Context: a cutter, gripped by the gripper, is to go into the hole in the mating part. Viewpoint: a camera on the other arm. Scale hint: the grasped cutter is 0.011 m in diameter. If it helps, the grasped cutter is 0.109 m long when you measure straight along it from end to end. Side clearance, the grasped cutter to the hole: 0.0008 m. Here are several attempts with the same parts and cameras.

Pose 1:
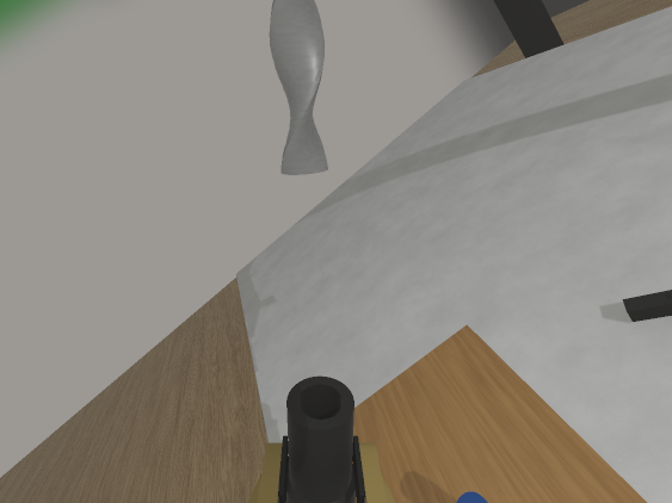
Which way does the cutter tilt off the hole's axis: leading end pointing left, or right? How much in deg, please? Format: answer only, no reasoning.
2 degrees right

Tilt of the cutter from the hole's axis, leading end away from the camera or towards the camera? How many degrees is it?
6 degrees away

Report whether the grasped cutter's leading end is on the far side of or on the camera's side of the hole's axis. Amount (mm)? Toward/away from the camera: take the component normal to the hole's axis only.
2 mm to the far side
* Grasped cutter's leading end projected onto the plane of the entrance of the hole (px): (307, 395)
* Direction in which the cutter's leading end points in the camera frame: [0.05, 0.90, 0.43]

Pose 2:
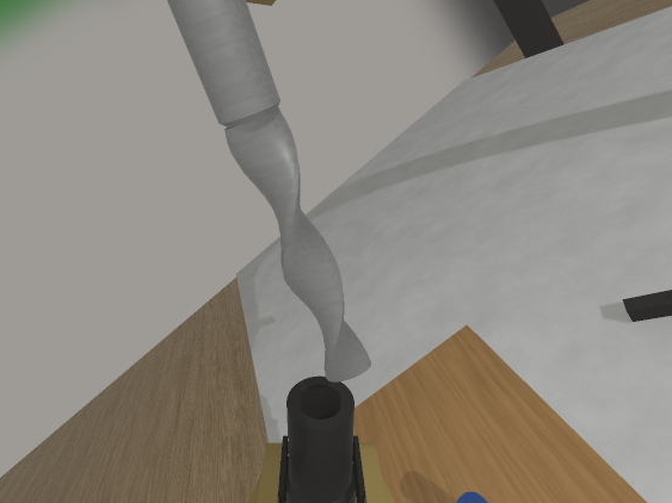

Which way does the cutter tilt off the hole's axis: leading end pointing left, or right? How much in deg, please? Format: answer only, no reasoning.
17 degrees right

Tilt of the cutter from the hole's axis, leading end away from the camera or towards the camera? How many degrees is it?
6 degrees away

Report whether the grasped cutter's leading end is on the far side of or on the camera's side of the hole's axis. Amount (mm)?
13 mm to the camera's side
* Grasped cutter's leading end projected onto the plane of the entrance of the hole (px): (346, 444)
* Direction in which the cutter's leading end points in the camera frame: [0.31, 0.87, 0.39]

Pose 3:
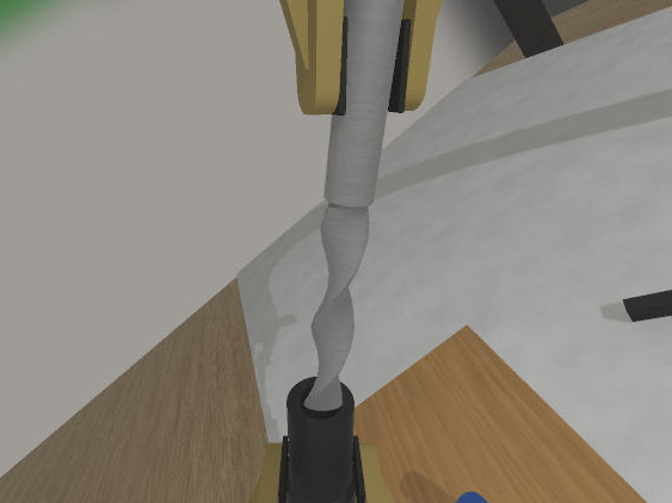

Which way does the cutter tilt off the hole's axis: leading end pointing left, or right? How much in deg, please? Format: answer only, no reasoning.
5 degrees left

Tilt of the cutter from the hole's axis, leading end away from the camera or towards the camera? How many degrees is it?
2 degrees away

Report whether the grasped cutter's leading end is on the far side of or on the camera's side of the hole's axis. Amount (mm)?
1 mm to the camera's side
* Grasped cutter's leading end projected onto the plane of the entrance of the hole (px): (323, 405)
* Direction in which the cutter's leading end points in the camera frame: [-0.08, 0.92, 0.38]

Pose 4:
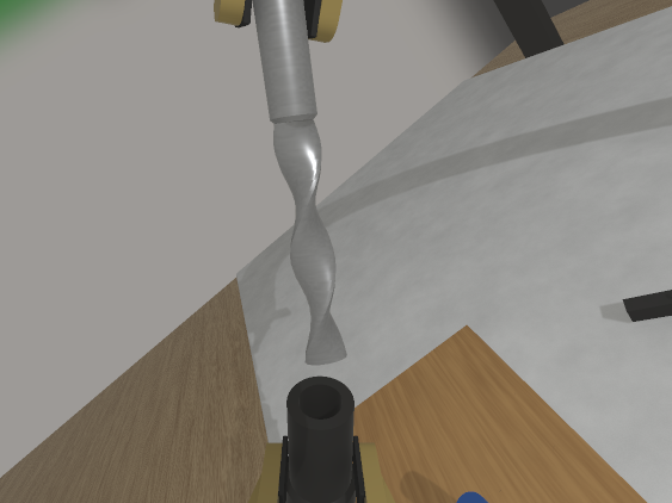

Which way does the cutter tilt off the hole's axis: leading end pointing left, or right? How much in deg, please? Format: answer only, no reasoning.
7 degrees right

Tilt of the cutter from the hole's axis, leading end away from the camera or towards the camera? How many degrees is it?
9 degrees towards

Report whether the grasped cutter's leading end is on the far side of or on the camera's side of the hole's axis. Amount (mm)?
4 mm to the camera's side
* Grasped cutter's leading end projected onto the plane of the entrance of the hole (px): (325, 412)
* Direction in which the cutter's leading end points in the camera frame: [0.13, 0.97, 0.18]

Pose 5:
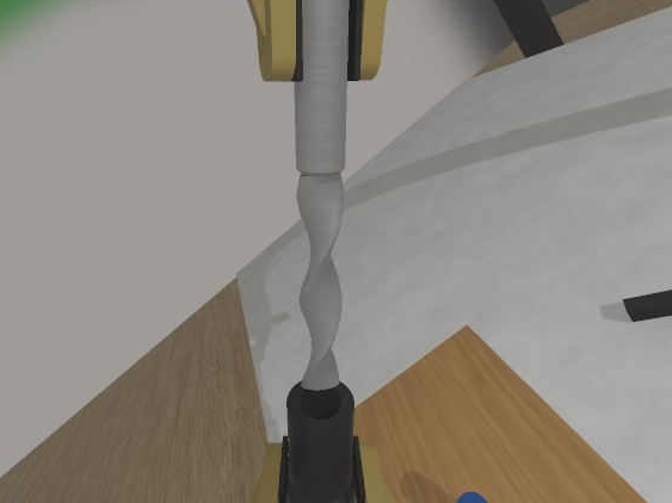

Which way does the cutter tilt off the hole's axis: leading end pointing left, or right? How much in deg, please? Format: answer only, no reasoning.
0 degrees

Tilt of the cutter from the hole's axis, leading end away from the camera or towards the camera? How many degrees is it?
0 degrees

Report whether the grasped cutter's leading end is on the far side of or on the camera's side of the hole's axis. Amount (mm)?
0 mm
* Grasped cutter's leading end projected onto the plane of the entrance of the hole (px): (320, 400)
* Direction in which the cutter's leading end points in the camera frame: [0.01, 0.94, 0.34]

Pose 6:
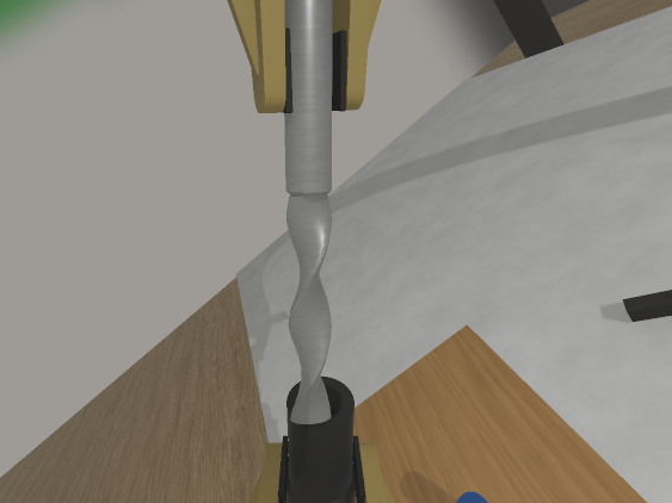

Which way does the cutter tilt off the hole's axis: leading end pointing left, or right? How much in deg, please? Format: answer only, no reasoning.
0 degrees

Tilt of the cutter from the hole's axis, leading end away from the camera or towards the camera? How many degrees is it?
10 degrees towards

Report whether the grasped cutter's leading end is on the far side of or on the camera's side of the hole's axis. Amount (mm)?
7 mm to the camera's side
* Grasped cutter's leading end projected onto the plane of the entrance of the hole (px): (310, 420)
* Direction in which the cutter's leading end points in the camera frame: [0.01, 0.98, 0.18]

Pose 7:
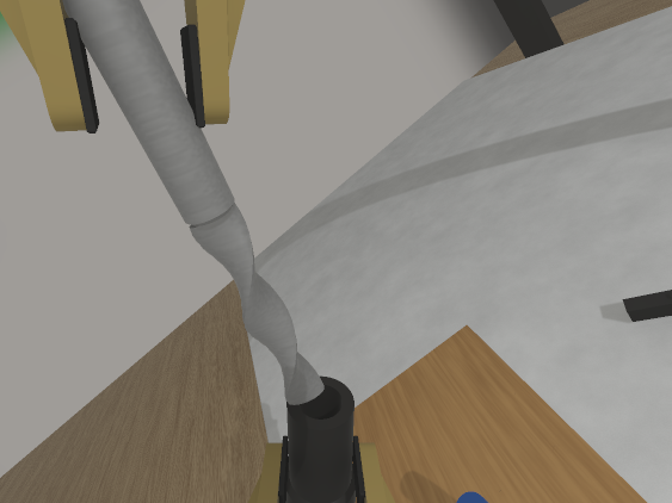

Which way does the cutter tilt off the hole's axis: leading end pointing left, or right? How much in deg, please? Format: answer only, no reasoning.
18 degrees right

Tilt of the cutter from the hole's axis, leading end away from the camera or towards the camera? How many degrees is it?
9 degrees away

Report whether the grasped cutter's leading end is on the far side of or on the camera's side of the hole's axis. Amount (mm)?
1 mm to the camera's side
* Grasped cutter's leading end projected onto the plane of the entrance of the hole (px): (306, 404)
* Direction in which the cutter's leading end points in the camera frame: [0.32, 0.83, 0.45]

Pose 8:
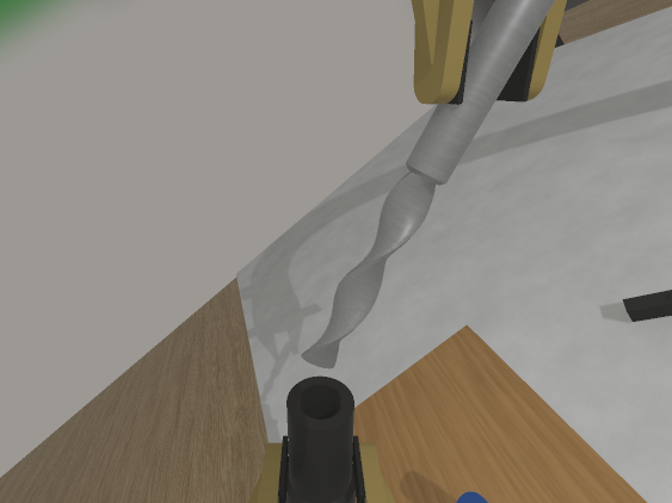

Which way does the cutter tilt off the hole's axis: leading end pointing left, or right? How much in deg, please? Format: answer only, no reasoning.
26 degrees left

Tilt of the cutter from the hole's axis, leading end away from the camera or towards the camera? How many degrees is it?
3 degrees towards

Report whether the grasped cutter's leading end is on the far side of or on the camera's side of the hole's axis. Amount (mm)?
6 mm to the far side
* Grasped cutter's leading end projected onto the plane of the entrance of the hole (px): (318, 385)
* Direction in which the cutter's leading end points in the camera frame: [-0.43, 0.86, 0.28]
